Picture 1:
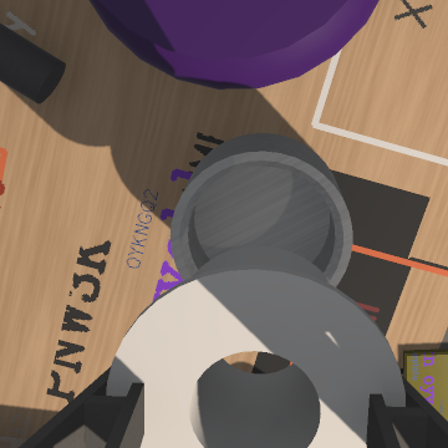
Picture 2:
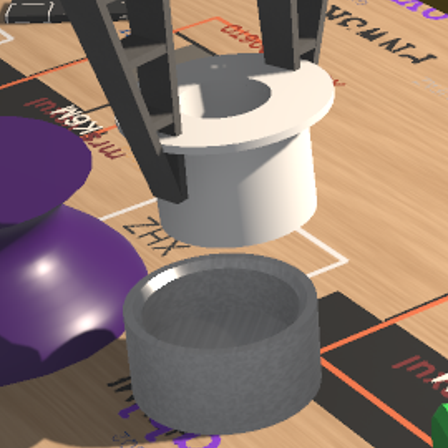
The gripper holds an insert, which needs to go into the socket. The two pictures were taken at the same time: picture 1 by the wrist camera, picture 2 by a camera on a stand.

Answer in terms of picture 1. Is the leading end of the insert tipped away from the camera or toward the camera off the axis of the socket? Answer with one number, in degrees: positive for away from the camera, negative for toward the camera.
2.9
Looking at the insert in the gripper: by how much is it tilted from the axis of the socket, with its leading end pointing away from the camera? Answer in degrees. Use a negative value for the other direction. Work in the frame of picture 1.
2.9
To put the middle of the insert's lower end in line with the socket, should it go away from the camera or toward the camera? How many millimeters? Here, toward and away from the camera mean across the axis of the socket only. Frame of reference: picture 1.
8.9 mm toward
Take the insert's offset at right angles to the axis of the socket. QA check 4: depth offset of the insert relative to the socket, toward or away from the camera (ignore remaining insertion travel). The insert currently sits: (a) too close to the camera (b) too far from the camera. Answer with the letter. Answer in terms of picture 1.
b
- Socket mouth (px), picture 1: (261, 240)
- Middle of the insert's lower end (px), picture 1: (259, 327)
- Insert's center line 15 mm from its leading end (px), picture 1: (257, 365)
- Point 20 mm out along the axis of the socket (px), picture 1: (260, 273)
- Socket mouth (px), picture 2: (219, 301)
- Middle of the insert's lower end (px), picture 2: (238, 209)
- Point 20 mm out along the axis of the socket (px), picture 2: (213, 232)
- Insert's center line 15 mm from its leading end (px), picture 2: (230, 153)
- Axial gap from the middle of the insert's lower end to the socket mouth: 28.8 mm
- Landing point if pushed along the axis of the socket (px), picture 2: (246, 312)
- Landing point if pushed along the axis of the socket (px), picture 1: (261, 270)
